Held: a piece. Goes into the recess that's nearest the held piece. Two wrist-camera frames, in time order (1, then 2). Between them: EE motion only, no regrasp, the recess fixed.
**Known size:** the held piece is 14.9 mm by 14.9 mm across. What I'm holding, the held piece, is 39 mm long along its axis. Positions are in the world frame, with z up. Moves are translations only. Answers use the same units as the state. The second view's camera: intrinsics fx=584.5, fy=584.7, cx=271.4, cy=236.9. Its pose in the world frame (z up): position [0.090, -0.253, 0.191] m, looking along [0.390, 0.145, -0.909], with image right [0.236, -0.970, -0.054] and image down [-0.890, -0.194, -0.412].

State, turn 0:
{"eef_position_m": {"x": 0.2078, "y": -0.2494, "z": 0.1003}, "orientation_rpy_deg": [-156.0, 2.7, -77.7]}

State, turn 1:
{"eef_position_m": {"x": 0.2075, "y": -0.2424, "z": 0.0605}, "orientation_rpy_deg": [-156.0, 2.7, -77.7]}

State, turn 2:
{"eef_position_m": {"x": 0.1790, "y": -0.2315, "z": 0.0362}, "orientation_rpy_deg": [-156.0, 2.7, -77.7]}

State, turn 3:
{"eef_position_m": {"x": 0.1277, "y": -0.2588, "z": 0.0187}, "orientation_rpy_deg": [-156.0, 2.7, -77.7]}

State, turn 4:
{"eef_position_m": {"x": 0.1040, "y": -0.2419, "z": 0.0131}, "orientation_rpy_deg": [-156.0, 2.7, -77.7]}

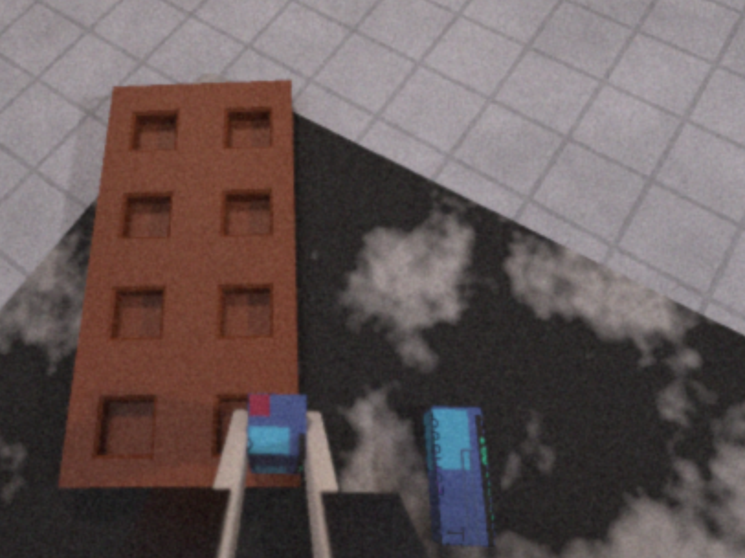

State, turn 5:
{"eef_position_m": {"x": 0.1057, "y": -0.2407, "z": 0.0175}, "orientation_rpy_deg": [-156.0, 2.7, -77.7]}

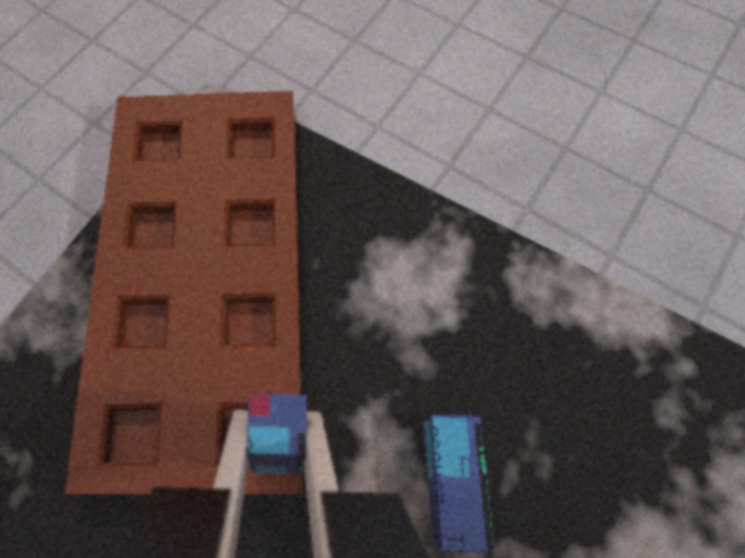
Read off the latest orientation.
[-156.0, 2.7, -77.7]
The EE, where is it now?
{"x": 0.1057, "y": -0.2407, "z": 0.0175}
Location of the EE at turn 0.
{"x": 0.2078, "y": -0.2494, "z": 0.1003}
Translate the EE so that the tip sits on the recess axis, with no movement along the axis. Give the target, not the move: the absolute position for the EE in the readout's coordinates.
{"x": 0.1083, "y": -0.2297, "z": 0.0175}
